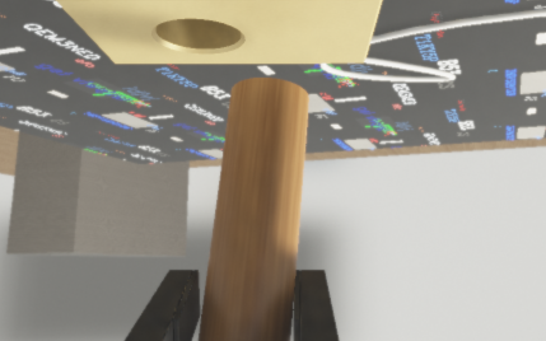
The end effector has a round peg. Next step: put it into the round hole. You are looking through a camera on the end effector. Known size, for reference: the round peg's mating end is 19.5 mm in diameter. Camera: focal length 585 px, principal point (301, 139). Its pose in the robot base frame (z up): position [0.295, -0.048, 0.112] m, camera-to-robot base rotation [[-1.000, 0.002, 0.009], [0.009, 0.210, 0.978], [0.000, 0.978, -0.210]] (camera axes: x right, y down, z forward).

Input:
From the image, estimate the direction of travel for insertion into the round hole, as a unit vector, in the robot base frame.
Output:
[0.00, 0.00, -1.00]
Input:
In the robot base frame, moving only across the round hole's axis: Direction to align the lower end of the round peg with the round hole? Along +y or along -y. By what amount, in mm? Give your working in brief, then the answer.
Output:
Move right ≈ -17.9 mm, along [-0.99, 0.13, 0.00]
Move farther from the camera ≈ -2.7 mm, along [0.13, 0.99, 0.00]
y: -17.9 × 0.13 + -2.7 × 0.99 = -5.0 mm
Final answer: -y, 5.0 mm
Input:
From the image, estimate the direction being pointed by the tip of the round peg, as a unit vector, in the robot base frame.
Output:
[-0.07, 0.18, -0.98]
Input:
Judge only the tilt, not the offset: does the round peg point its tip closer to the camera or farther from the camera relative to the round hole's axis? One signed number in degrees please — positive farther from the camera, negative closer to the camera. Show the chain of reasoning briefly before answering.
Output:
If it were straight, the round peg would be seen about 74° from end-on
It's seen about 64° from end-on
Its tail end leans 74 - 64 = 10° closer to the camera, so its tip points farther from the camera
Final answer: 10
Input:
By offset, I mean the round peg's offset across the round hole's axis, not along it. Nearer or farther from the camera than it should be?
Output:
farther
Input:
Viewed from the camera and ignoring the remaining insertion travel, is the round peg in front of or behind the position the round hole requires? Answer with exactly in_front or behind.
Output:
behind
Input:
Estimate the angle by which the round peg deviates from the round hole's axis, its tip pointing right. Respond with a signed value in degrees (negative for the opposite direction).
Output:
5
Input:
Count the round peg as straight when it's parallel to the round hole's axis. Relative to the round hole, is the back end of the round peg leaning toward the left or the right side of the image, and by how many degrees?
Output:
Toward the left side, 5 degrees
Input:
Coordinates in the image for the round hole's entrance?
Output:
(198, 37)
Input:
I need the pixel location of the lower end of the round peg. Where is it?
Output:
(270, 96)
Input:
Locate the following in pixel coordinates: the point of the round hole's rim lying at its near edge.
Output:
(196, 20)
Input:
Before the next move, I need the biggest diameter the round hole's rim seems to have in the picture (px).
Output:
86 px
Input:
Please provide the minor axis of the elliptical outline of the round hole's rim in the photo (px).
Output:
32 px
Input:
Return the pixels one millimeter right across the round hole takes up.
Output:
4.1
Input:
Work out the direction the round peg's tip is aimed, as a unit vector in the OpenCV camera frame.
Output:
[0.07, -0.92, 0.38]
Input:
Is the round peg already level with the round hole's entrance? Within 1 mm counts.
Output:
No
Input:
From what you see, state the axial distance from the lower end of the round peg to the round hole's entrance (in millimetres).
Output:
13.6 mm
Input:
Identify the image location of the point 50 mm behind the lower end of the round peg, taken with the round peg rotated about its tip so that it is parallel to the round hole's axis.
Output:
(267, 303)
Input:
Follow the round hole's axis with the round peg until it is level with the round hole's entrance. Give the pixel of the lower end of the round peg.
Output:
(270, 44)
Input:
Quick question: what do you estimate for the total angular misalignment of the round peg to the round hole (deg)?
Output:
11 deg
